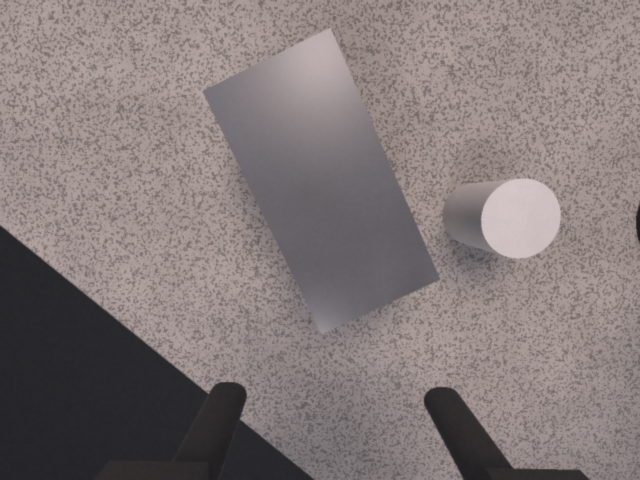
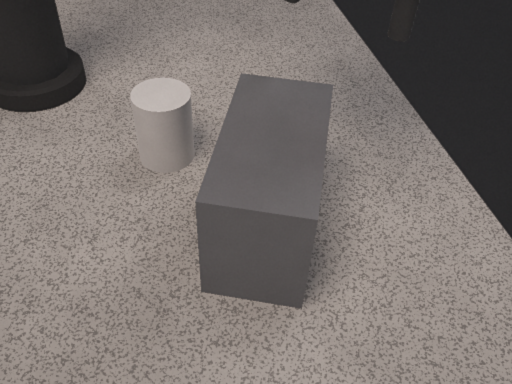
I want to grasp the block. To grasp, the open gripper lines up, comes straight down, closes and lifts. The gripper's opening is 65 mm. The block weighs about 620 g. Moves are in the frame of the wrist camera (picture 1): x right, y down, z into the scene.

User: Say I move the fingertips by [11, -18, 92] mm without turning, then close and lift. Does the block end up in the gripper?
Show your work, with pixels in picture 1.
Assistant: Open fingertips: [294, 301] and [396, 304]
Their height above the table: 34 mm
Way in: clear.
The fingers overlap it by 49 mm from their tips.
They meet a corner or a slope.
That's too steep for friction to hold.
Answer: No

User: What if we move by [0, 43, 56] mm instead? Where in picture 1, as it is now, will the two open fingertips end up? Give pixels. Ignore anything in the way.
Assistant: [269, 427] and [391, 429]

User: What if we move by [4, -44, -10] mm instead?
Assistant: [253, 278] and [442, 284]
